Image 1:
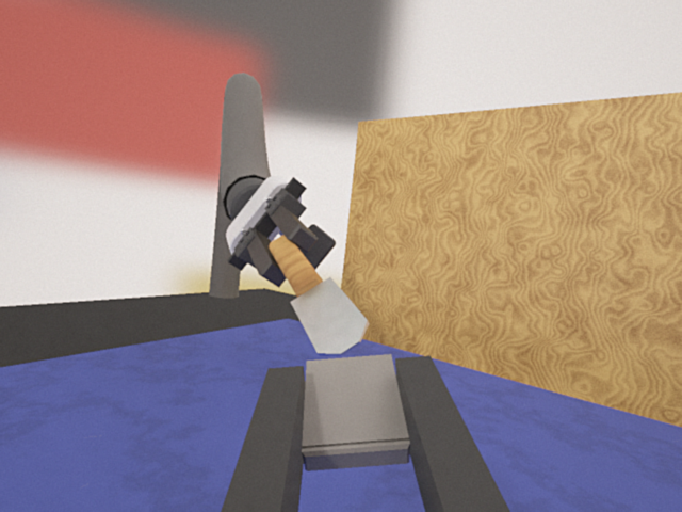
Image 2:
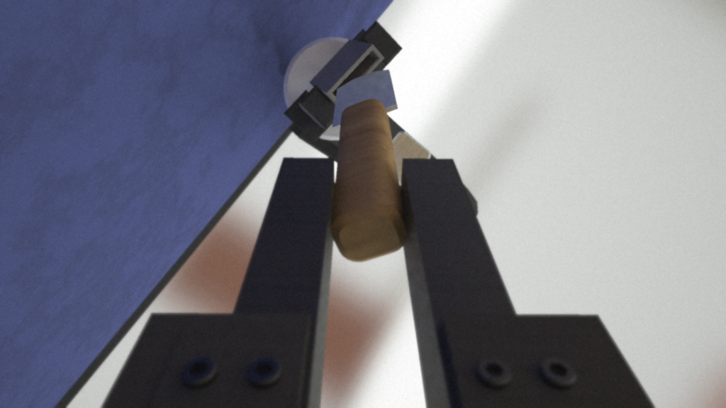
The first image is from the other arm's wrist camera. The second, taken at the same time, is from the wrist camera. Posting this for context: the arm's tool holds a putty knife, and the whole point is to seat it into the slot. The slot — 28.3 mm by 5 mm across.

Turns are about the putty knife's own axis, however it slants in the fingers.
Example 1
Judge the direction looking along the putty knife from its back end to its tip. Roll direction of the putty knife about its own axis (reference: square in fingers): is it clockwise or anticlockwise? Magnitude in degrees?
21.6 deg anticlockwise
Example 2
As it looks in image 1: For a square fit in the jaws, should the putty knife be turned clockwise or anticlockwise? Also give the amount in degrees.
21.6 deg anticlockwise
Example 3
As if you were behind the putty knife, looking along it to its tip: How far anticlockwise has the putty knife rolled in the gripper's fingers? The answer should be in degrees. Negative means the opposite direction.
21.6
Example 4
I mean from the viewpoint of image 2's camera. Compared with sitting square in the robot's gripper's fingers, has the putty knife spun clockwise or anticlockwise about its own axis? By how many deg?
21.6 deg anticlockwise
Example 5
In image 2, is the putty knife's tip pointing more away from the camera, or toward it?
Away
